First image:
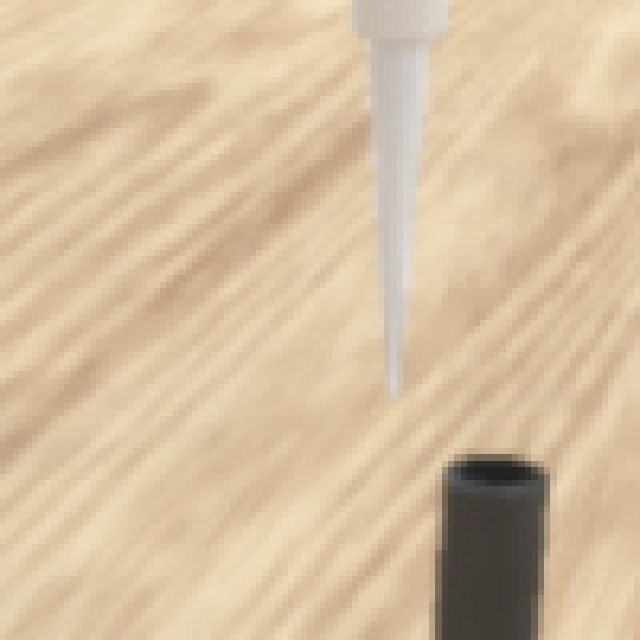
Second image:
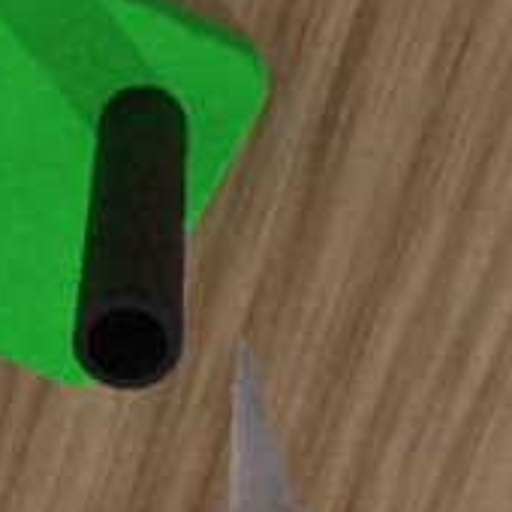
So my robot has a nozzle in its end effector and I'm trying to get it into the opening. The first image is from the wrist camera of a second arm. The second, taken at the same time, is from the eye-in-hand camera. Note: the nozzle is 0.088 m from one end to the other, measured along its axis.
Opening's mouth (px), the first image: [496, 471]
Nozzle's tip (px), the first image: [392, 392]
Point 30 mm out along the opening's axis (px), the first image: [517, 178]
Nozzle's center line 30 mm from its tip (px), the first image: [397, 87]
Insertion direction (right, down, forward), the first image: [-0.10, 0.95, 0.29]
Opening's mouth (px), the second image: [127, 344]
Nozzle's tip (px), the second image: [242, 342]
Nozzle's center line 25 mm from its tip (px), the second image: [258, 479]
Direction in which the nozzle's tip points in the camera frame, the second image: [-0.02, -0.40, 0.91]
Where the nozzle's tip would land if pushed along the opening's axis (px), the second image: [240, 292]
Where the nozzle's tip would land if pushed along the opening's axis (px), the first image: [386, 488]

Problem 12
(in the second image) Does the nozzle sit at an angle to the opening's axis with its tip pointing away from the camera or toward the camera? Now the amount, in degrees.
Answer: Away, 2 deg

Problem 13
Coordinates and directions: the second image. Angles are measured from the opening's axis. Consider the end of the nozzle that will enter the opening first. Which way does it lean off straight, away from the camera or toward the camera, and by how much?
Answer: Away from the camera, 2°

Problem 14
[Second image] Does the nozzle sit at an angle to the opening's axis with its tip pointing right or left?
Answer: Left

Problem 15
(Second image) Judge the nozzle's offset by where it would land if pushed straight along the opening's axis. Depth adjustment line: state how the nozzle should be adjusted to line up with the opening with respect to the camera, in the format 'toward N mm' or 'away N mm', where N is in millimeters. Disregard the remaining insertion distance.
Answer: away 5.9 mm

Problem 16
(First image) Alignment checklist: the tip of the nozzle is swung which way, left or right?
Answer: right

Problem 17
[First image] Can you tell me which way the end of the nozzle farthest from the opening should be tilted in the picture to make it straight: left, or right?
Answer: Right
